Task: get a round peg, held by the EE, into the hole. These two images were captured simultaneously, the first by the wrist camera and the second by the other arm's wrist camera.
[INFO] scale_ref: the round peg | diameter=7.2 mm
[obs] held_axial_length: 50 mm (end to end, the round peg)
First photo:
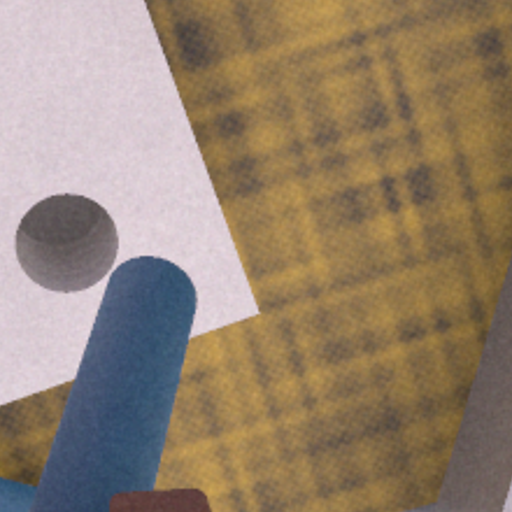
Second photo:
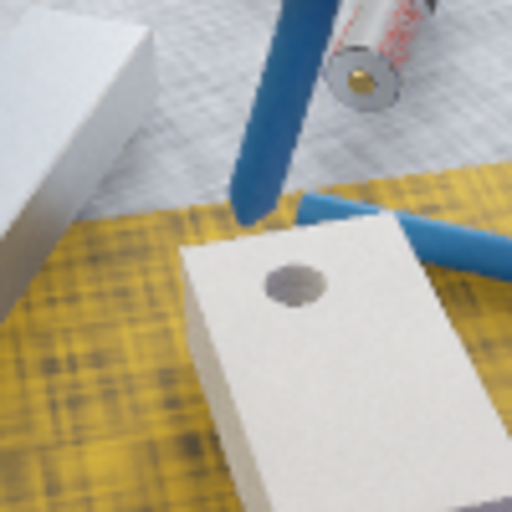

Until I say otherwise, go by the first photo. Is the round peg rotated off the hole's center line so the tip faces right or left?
Right
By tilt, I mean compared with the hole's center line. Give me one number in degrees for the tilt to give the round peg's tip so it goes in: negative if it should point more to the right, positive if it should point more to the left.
+18.3°
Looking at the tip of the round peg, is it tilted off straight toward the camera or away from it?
Toward
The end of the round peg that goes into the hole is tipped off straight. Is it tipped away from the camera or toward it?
toward
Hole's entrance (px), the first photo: [66, 243]
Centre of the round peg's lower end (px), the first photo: [159, 268]
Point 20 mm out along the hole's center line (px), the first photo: [85, 326]
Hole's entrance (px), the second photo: [295, 285]
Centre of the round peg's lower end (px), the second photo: [244, 224]
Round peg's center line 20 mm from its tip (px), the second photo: [283, 95]
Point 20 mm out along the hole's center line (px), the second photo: [293, 173]
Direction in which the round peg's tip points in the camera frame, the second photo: [-0.31, 0.80, 0.51]
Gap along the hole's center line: 12 mm
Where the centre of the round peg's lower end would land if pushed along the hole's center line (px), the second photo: [247, 291]
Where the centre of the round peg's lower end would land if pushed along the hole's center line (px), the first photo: [141, 222]
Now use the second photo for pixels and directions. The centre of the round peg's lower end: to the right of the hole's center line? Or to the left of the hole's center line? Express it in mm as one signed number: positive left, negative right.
7
